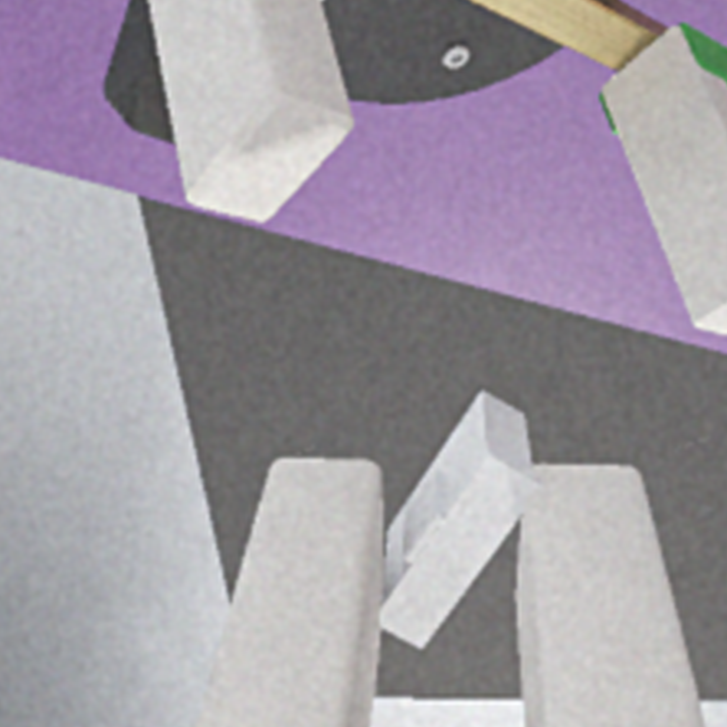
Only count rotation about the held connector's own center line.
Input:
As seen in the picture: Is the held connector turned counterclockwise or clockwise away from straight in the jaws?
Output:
clockwise
